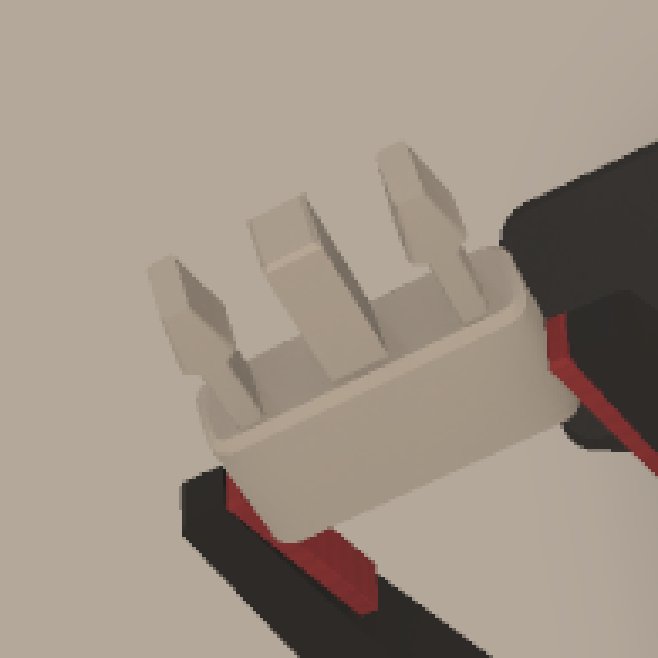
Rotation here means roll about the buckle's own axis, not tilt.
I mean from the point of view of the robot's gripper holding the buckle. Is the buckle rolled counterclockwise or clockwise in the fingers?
Clockwise
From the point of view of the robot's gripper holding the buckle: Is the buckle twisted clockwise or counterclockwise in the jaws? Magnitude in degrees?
12 deg clockwise
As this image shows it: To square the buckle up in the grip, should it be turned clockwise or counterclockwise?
Clockwise
